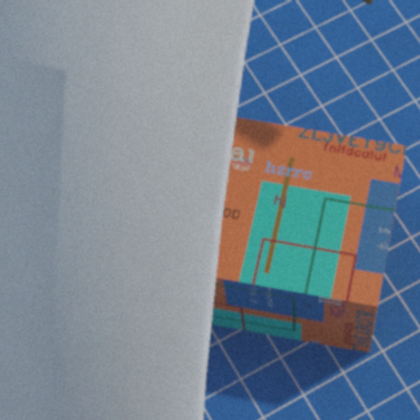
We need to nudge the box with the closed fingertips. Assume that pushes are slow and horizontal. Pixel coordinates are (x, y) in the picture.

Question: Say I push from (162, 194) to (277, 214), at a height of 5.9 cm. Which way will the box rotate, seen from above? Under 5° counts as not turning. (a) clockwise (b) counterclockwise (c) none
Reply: c
